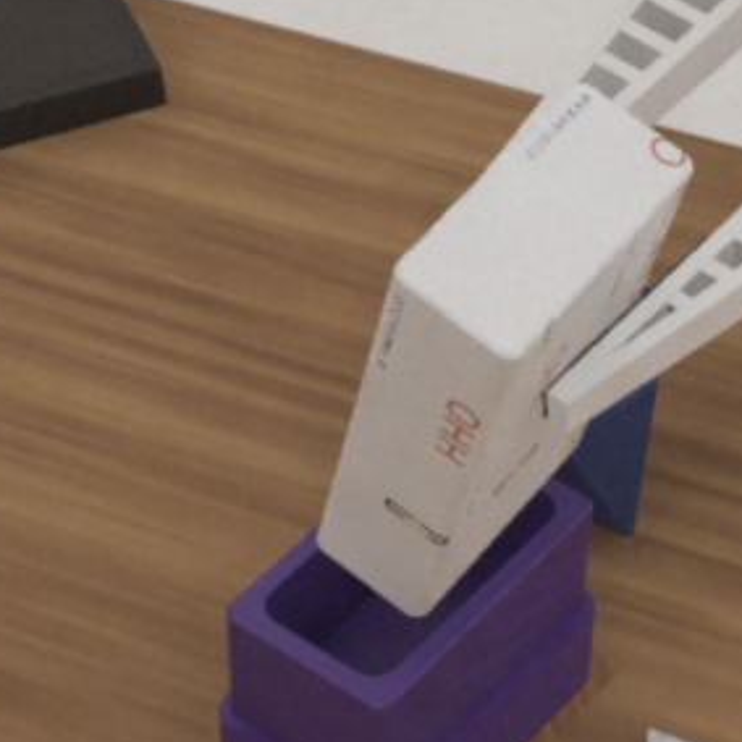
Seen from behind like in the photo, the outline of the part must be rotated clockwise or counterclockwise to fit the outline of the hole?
clockwise

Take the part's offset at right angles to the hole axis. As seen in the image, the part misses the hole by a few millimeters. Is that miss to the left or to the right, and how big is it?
To the right, 5.7 mm

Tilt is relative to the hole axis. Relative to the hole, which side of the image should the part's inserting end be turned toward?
Right

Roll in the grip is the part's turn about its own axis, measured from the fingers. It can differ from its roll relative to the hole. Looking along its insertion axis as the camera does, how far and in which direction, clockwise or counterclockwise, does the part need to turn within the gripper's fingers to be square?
It needs to turn 5° clockwise in the fingers.

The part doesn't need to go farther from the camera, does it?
No, it doesn't.

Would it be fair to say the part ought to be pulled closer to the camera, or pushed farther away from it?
pulled

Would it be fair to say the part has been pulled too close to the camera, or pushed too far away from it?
pushed

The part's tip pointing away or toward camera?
away
